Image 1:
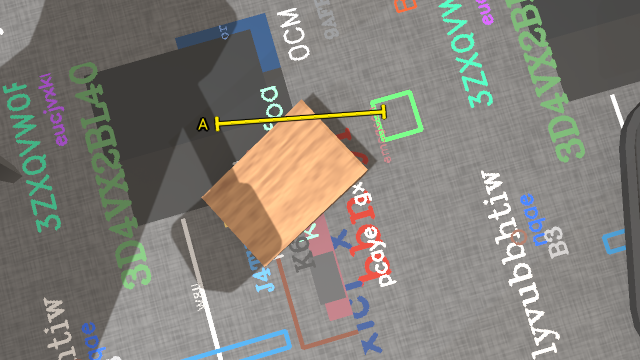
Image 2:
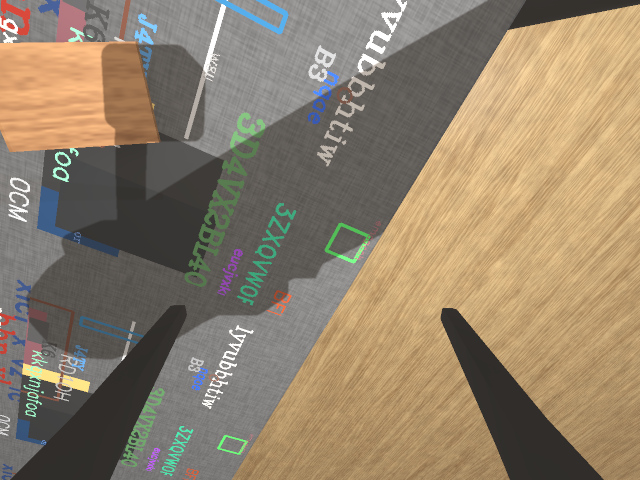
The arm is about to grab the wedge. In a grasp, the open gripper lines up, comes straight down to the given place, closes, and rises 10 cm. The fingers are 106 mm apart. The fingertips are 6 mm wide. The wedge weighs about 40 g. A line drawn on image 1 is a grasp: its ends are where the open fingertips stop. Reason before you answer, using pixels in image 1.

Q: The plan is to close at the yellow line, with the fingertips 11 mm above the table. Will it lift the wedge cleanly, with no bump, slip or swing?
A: Open fingertips: [217, 123] and [383, 111]
Way in: clear.
The fingers overlap it by 12 mm from their tips.
They meet a corner or a slope.
That's too steep for friction to hold.
Answer: No.
